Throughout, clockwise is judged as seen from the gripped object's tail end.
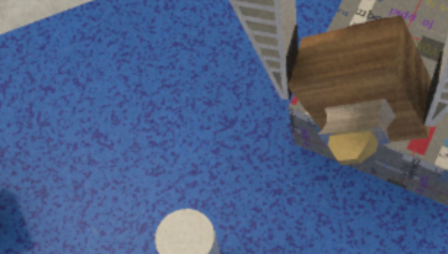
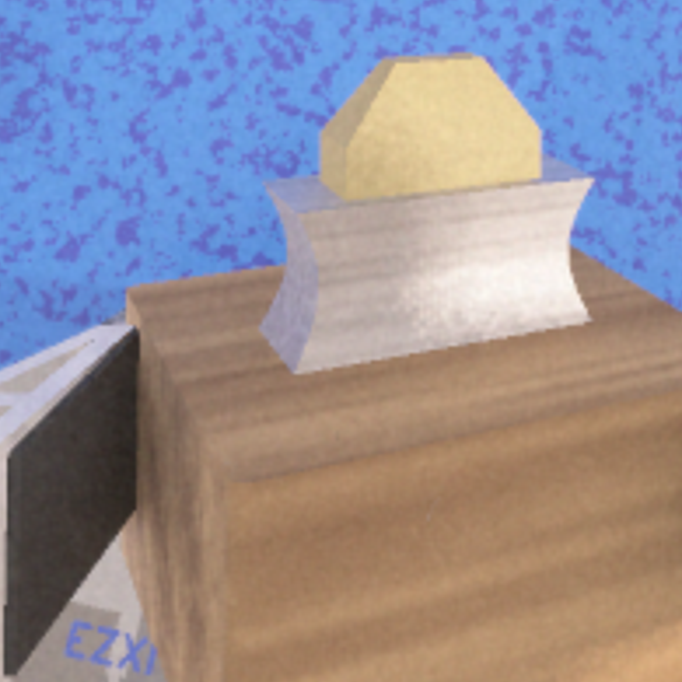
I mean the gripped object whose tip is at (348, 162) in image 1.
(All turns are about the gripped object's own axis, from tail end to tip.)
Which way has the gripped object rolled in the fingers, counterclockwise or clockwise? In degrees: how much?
29° clockwise
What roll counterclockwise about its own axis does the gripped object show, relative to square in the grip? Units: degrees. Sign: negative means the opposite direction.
-29
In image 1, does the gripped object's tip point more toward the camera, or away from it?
Toward
